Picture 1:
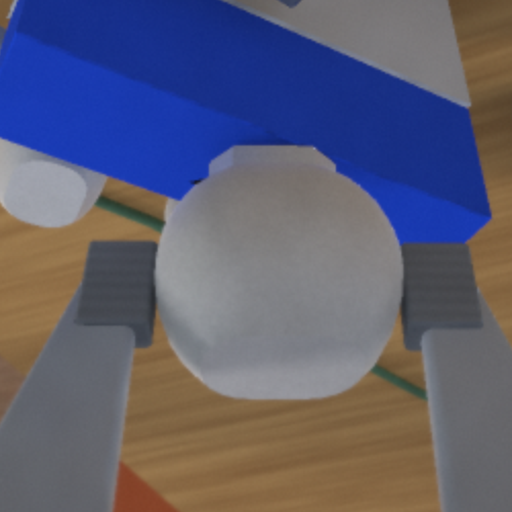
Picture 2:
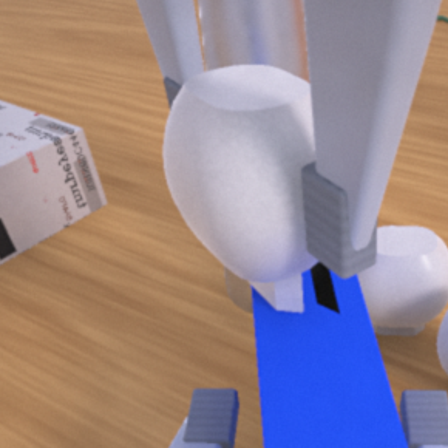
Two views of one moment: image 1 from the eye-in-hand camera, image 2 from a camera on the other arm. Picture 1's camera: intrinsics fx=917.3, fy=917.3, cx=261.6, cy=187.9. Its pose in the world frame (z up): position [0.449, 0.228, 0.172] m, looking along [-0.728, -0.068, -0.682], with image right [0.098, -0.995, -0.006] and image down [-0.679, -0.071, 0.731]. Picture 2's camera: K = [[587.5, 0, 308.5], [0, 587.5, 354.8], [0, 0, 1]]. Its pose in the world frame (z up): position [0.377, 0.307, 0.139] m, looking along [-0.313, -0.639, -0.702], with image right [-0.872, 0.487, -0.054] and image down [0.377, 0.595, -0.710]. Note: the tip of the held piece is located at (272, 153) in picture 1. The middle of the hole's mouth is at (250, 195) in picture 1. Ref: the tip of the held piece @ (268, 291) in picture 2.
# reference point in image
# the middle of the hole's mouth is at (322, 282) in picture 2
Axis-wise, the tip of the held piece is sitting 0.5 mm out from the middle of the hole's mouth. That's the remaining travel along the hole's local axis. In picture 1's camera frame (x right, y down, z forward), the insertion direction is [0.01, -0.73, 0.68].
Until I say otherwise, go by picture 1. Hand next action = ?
Tilt the held piece's rear end 2° nearer to the camera, pivoting on its tip. Roll it 26° clockwise, as seen from its rear end. Move the held piece 4 mm to the left and 11 mm further from the camera. Then slide it straight in.
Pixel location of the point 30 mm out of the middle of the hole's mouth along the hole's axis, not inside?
(247, 339)
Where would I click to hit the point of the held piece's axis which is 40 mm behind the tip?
(282, 365)
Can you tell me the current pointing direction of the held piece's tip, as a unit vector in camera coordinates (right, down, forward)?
[-0.02, -0.76, 0.65]
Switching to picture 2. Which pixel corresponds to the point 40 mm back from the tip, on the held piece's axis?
(247, 89)
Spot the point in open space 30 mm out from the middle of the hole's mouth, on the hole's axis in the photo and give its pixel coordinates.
(316, 145)
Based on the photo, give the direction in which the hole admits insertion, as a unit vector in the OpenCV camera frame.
[0.05, 0.71, 0.70]
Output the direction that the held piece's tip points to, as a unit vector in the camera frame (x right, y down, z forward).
[0.04, 0.74, 0.67]
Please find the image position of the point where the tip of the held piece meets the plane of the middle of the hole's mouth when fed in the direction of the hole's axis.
(268, 293)
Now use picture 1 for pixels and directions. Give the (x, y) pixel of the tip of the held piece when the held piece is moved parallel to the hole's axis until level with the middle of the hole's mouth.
(272, 151)
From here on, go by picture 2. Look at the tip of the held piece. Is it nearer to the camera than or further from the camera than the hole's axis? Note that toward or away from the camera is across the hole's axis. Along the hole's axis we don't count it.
Nearer
